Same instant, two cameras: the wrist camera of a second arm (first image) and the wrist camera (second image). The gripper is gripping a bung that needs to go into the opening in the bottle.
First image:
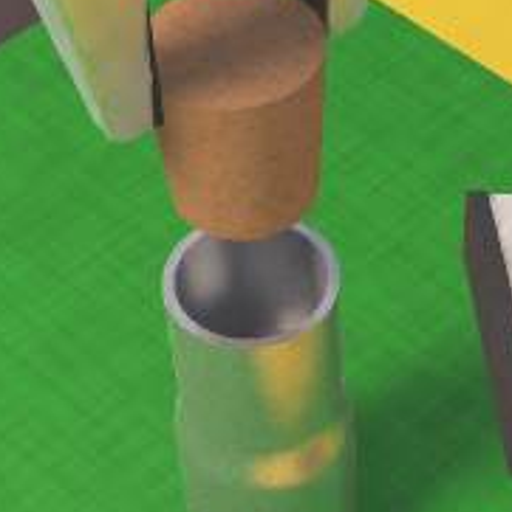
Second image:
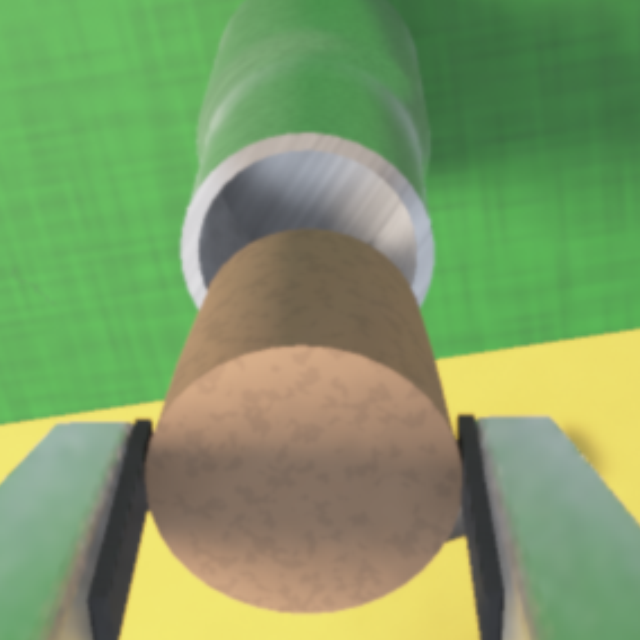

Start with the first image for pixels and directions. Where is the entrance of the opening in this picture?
[251, 278]
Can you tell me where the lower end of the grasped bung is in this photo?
[245, 185]
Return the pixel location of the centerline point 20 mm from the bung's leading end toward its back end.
[237, 100]
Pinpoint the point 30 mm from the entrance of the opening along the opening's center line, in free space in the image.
[240, 163]
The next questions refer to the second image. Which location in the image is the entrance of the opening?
[308, 257]
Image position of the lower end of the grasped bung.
[311, 333]
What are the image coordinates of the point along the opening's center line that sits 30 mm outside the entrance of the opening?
[302, 365]
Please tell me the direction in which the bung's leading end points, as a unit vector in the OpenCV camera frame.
[-0.03, -0.53, 0.85]
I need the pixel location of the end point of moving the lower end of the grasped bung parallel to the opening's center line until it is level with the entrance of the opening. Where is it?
[314, 252]
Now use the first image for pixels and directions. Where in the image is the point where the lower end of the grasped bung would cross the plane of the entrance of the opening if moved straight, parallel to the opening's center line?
[253, 273]
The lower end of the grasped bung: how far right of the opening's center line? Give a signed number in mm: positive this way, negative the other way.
0
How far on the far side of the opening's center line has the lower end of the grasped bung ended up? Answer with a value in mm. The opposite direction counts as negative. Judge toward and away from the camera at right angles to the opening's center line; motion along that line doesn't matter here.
1
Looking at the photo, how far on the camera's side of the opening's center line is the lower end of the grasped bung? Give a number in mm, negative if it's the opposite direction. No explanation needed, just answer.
-1
